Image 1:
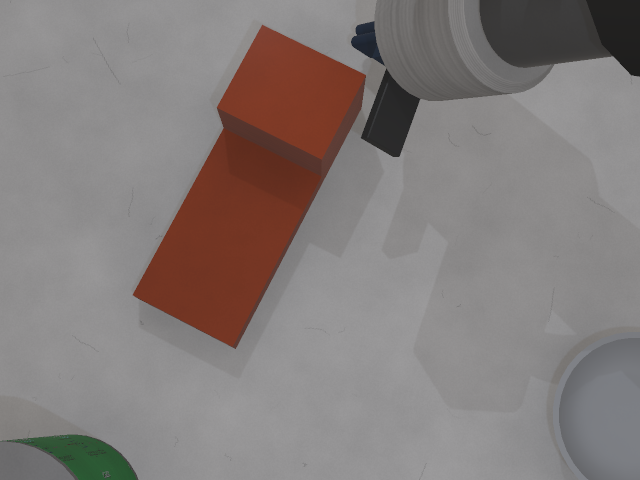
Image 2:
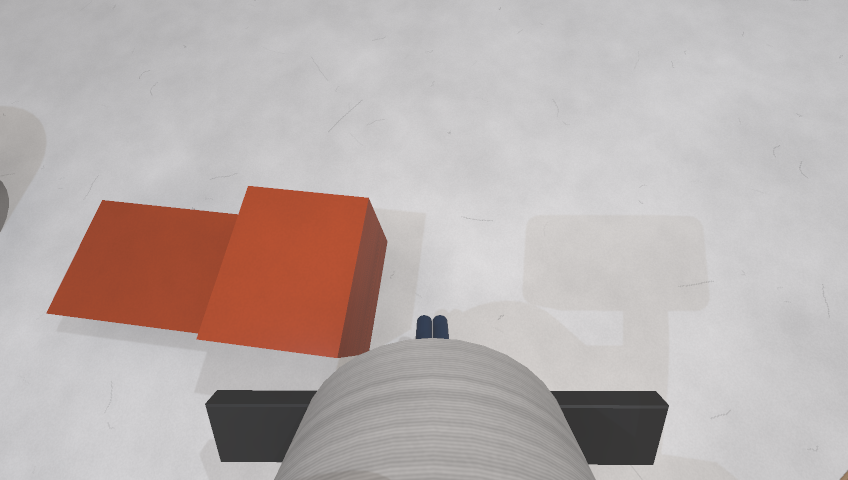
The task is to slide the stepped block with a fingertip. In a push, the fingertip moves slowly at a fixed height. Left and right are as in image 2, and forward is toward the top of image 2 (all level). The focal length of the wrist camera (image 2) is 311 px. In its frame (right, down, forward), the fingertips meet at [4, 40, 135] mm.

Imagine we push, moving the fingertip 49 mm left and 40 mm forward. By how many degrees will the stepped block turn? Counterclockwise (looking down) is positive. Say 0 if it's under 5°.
9

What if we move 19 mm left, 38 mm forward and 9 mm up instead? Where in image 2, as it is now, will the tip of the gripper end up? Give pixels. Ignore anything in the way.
[387, 243]

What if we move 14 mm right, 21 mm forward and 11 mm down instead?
[460, 287]

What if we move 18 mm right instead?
[474, 332]

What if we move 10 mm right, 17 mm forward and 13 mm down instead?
[452, 297]
